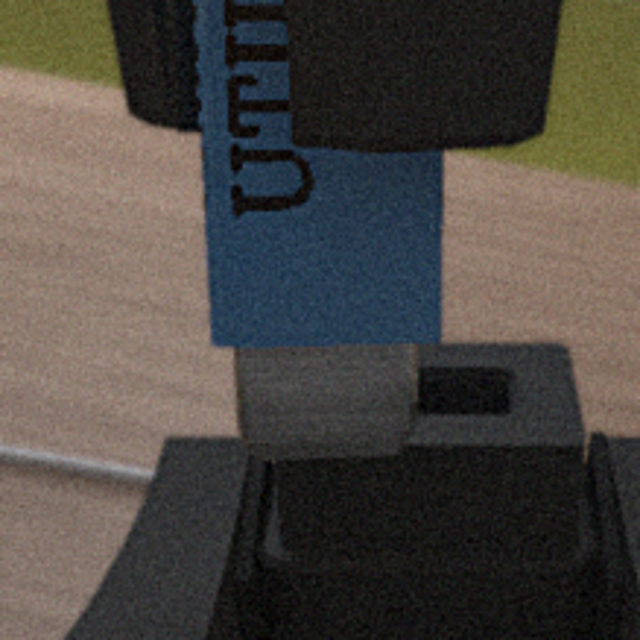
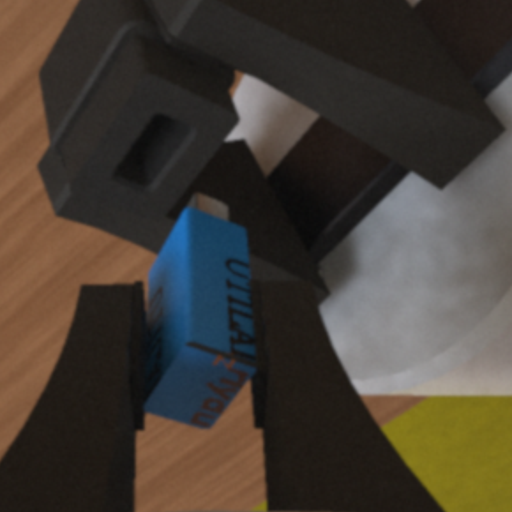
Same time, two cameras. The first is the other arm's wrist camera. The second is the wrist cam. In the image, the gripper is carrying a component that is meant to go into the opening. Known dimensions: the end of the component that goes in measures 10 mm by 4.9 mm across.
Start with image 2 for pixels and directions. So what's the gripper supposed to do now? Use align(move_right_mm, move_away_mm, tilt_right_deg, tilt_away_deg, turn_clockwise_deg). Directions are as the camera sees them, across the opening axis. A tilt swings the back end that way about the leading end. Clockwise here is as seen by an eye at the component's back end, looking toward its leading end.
align(-2.8, -11.4, 9, 10, 8)
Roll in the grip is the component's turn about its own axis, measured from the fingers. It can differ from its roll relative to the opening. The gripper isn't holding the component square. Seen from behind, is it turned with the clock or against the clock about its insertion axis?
It's turned with the clock.
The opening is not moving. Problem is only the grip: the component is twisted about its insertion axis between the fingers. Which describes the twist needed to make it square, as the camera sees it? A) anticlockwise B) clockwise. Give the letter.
A
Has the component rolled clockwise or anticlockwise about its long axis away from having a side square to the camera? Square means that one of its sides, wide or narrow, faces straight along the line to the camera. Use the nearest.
clockwise
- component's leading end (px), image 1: (325, 447)
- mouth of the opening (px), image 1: (429, 390)
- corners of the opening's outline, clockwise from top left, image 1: (350, 371), (508, 371), (512, 410), (346, 410)
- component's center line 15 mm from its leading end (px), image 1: (320, 175)
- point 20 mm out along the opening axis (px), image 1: (429, 69)
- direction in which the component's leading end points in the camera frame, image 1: [-0.01, 0.94, 0.34]
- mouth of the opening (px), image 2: (153, 154)
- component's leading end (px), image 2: (195, 220)
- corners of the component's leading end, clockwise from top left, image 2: (195, 192), (223, 203), (196, 248), (169, 238)
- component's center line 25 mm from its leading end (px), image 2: (198, 356)
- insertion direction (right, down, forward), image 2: [-0.22, -0.79, 0.57]
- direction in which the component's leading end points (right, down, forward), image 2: [-0.03, -0.72, 0.70]
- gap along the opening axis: 0.002 m
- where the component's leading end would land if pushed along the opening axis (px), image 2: (193, 212)
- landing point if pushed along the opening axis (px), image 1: (327, 473)
